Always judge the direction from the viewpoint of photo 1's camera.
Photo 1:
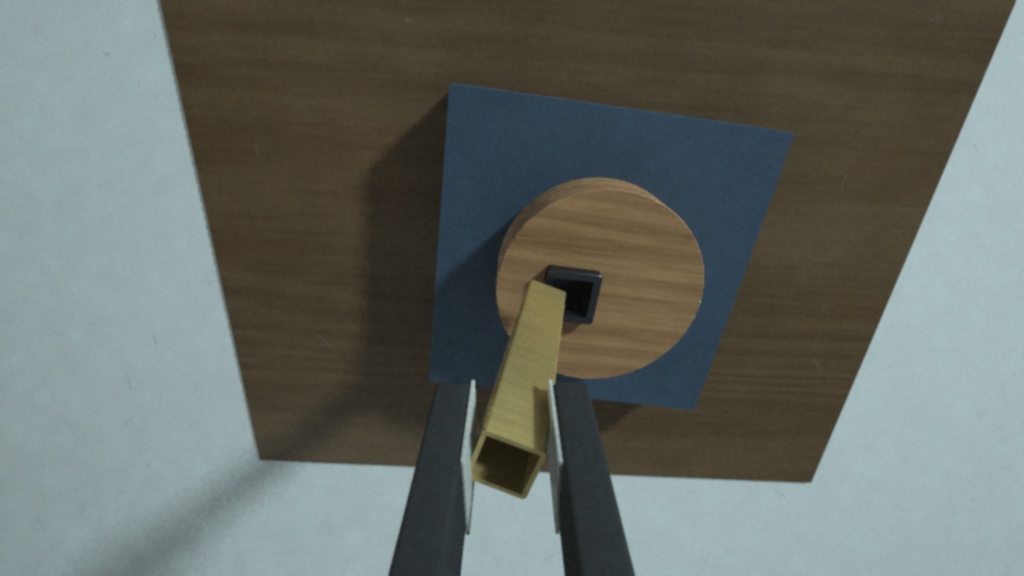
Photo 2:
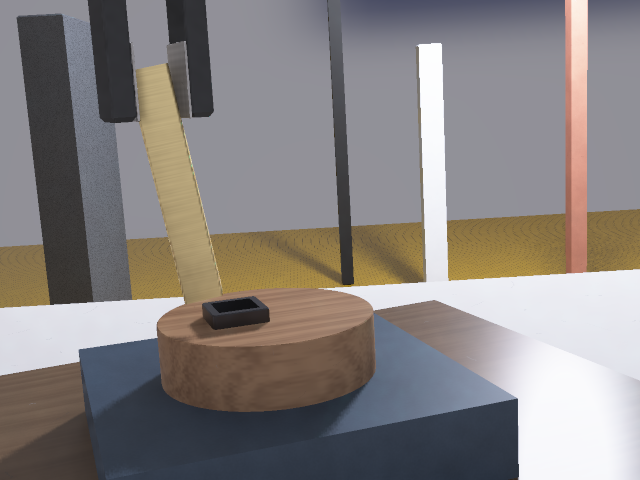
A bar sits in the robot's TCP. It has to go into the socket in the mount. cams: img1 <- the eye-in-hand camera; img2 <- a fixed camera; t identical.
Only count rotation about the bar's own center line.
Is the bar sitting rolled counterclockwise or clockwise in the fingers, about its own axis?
Clockwise
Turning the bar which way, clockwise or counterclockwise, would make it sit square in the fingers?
Counterclockwise
